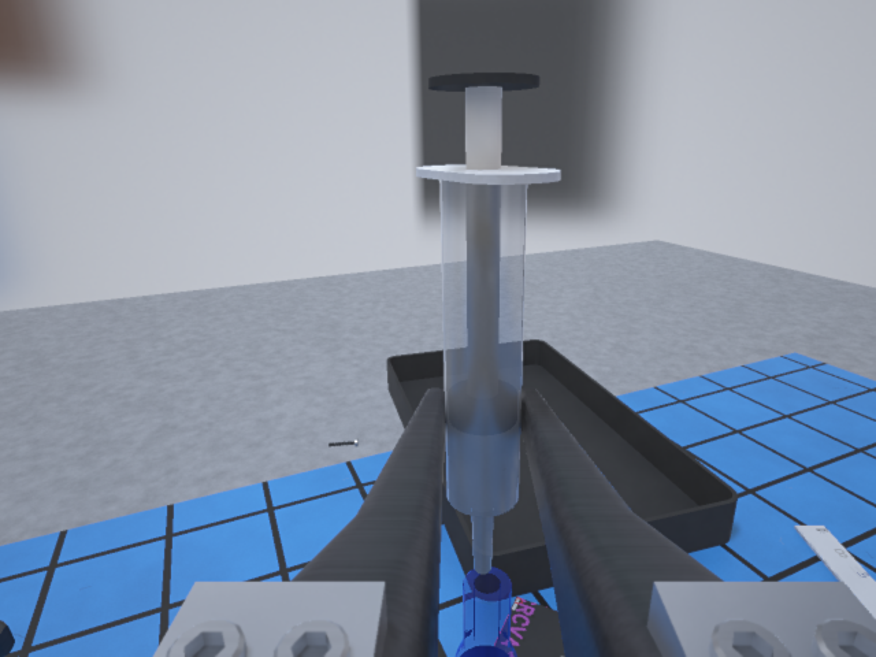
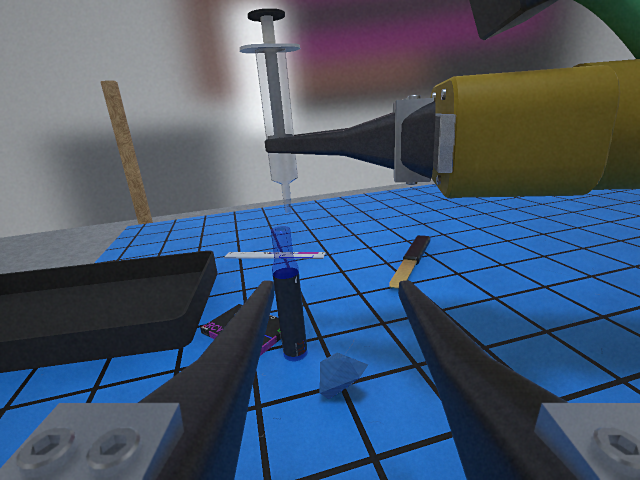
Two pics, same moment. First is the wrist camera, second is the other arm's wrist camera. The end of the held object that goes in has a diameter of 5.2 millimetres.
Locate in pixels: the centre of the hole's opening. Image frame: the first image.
(487, 583)

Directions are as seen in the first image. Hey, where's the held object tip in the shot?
(482, 567)

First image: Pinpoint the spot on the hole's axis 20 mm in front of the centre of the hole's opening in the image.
(488, 517)

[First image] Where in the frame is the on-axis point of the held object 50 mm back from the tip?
(482, 371)

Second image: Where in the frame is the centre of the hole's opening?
(280, 228)

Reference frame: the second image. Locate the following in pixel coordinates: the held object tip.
(288, 211)

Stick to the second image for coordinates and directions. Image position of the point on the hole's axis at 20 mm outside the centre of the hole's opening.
(276, 198)

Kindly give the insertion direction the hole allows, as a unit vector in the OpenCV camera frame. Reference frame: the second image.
[0.08, 0.94, 0.34]

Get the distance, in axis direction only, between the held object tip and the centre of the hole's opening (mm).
11 mm

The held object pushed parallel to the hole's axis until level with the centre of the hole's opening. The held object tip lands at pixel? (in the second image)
(290, 229)

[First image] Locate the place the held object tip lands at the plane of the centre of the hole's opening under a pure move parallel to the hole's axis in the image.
(482, 605)

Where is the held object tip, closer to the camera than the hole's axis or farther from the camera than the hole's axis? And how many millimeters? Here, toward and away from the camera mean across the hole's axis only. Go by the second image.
Closer, 4 mm

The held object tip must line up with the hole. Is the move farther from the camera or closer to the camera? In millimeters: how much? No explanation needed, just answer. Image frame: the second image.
Farther, 4 mm

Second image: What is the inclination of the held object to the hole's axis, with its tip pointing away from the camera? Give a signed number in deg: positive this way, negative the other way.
0

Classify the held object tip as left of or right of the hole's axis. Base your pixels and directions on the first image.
Left
